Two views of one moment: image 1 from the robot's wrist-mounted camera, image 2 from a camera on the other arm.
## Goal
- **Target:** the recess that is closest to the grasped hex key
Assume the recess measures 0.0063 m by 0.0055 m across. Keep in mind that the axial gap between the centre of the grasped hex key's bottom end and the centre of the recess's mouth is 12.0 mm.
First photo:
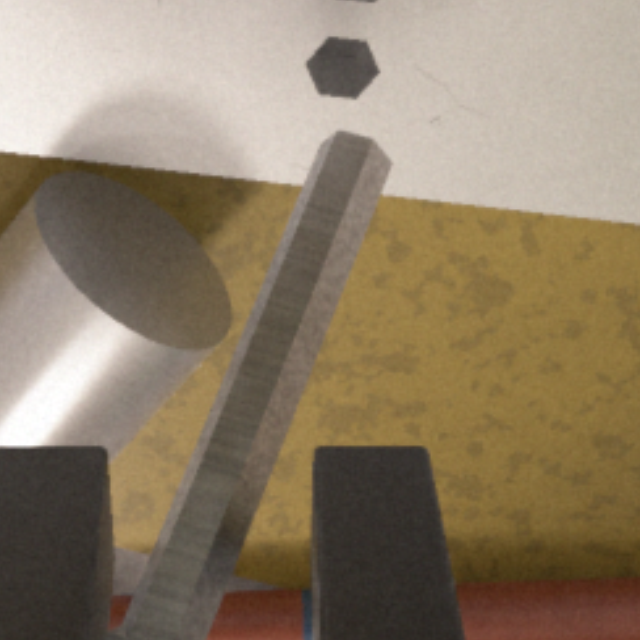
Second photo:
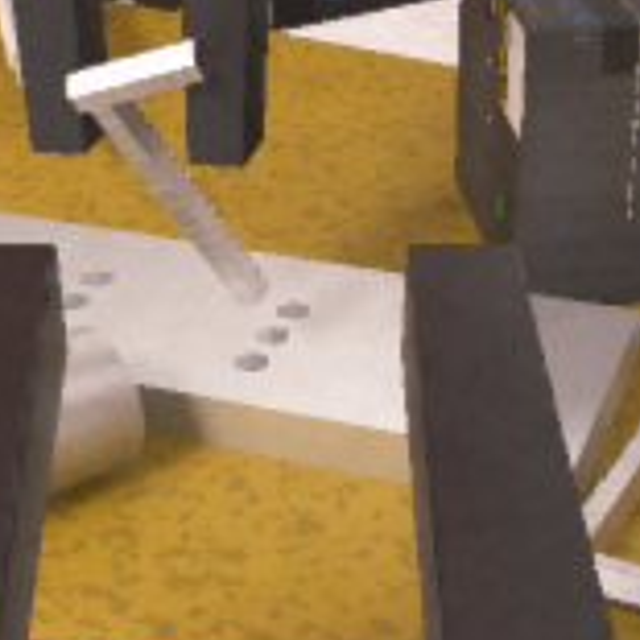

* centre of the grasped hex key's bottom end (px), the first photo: (357,150)
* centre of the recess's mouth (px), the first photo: (342,68)
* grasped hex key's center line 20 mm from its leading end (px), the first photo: (270,367)
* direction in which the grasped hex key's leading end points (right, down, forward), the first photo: [0.34, -0.86, 0.39]
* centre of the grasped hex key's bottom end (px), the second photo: (254,293)
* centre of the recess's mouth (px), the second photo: (251,362)
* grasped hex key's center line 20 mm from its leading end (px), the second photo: (189,207)
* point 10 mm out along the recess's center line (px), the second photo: (250,303)
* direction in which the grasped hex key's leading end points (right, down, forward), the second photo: [0.45, 0.63, 0.64]
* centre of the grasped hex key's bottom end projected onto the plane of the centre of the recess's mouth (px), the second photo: (255,364)
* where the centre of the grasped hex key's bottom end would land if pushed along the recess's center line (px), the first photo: (351,74)
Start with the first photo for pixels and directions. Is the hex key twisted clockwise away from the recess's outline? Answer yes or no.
No
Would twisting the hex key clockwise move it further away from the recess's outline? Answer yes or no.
No
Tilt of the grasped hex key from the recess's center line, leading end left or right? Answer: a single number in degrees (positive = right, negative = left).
+22
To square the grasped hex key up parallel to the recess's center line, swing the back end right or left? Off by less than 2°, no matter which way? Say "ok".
right
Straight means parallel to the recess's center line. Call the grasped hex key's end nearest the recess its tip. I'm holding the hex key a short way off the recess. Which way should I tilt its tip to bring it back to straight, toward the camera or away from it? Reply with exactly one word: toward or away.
away
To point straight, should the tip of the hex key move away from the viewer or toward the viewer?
away
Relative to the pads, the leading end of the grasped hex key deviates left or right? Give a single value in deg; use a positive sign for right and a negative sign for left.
+20
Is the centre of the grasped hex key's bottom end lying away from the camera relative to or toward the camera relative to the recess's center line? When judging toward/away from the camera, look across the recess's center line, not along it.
away
